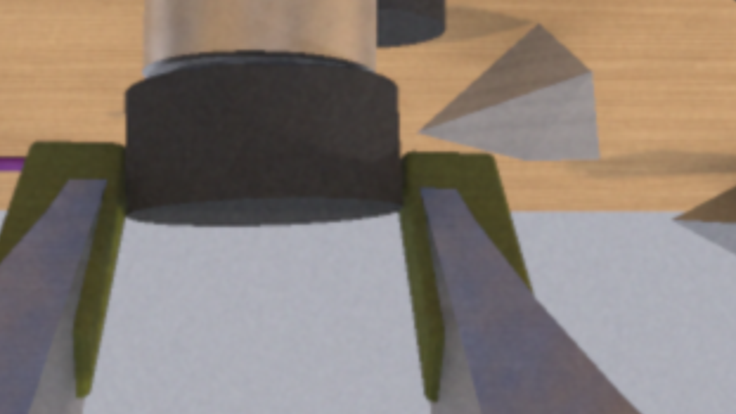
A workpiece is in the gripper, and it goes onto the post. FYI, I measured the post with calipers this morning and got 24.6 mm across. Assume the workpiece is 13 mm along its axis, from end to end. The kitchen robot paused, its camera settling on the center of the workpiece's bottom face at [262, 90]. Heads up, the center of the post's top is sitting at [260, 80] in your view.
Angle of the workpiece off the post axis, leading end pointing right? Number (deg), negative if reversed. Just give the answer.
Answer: -2
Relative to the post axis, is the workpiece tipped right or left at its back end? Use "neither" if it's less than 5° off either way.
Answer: neither
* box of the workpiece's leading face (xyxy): [124, 61, 397, 114]
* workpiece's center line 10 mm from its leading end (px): [265, 187]
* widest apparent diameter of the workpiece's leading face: 273 px
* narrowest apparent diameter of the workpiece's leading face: 52 px
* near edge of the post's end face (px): [260, 56]
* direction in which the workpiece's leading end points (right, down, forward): [-0.04, -0.99, 0.13]
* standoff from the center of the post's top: 1.7 mm
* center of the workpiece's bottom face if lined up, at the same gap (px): [260, 96]
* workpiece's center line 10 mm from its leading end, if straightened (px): [261, 187]
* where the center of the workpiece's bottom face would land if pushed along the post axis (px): [262, 74]
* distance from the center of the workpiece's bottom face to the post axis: 3.1 mm
